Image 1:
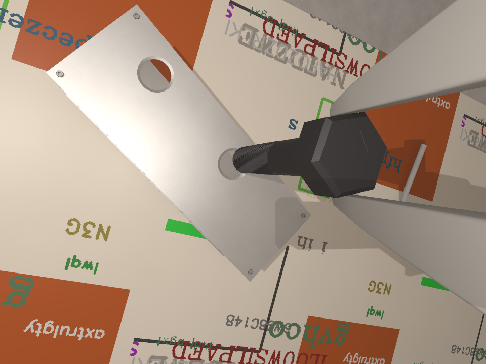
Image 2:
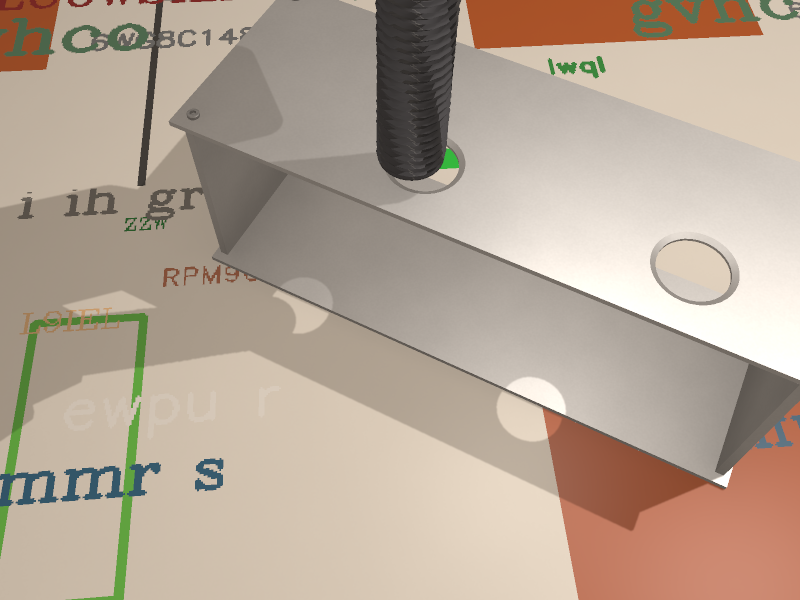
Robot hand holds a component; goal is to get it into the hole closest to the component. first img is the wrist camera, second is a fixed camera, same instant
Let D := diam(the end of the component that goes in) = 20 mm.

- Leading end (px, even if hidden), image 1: [244, 159]
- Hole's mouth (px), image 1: [233, 164]
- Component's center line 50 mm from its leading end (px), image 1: [273, 158]
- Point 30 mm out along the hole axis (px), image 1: [247, 164]
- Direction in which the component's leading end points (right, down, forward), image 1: [-0.34, -0.05, 0.94]
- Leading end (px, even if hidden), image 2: [410, 155]
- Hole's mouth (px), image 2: [424, 161]
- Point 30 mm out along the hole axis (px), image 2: [428, 87]
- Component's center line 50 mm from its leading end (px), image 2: [417, 15]
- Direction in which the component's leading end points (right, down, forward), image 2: [-0.02, 0.51, 0.86]
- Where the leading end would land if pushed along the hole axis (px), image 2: [410, 174]
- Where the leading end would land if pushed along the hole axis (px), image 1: [240, 159]
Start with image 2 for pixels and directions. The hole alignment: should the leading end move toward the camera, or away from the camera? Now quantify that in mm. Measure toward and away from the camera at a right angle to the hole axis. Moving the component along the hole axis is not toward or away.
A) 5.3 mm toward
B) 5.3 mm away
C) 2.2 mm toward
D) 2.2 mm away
B
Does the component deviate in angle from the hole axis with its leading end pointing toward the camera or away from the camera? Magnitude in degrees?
Away, 1°
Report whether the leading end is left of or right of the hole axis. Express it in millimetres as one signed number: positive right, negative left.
-4.0
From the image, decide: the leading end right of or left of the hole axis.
Left
